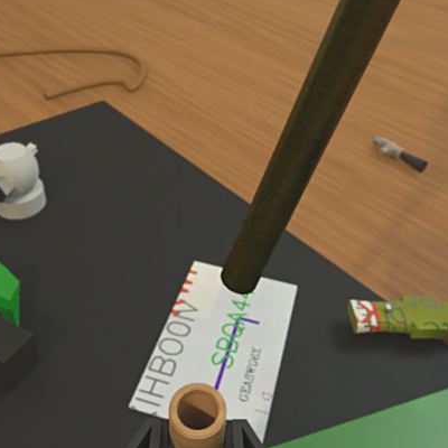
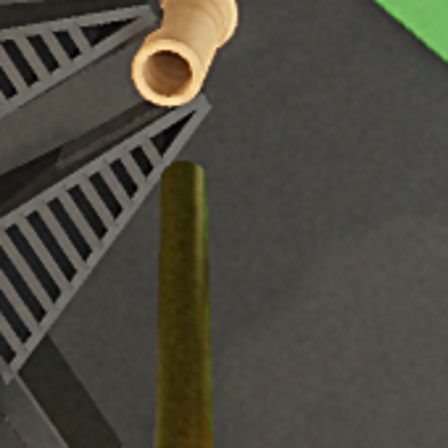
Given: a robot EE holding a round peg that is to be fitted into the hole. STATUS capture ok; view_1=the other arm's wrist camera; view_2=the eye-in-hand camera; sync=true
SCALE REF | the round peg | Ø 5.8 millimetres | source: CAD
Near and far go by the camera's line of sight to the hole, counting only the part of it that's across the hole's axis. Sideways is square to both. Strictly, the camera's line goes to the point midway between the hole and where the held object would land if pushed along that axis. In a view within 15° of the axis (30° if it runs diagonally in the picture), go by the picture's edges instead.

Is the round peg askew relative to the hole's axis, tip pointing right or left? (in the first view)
left
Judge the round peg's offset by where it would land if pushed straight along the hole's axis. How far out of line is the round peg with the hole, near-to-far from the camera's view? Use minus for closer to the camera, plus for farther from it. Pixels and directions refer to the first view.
+5.7 mm
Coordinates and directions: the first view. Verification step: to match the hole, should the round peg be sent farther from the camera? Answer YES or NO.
NO
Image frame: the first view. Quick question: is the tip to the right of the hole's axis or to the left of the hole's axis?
right
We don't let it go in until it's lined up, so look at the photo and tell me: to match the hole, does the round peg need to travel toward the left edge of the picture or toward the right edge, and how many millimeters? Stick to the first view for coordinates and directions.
Toward the left edge, 5.2 mm
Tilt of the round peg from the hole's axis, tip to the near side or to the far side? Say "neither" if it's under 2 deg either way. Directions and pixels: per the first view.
near side
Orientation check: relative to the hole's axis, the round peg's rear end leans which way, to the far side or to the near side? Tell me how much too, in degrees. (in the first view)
far side, 4 deg
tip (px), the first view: (238, 279)
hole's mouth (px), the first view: (197, 408)
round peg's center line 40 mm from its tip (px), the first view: (352, 37)
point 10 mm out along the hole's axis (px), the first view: (198, 379)
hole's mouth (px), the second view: (166, 74)
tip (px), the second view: (183, 179)
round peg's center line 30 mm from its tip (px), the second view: (184, 355)
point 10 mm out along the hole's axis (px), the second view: (154, 100)
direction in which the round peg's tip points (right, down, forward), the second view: [-0.02, -0.51, 0.86]
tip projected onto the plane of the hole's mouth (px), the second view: (217, 90)
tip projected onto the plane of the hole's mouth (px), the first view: (228, 381)
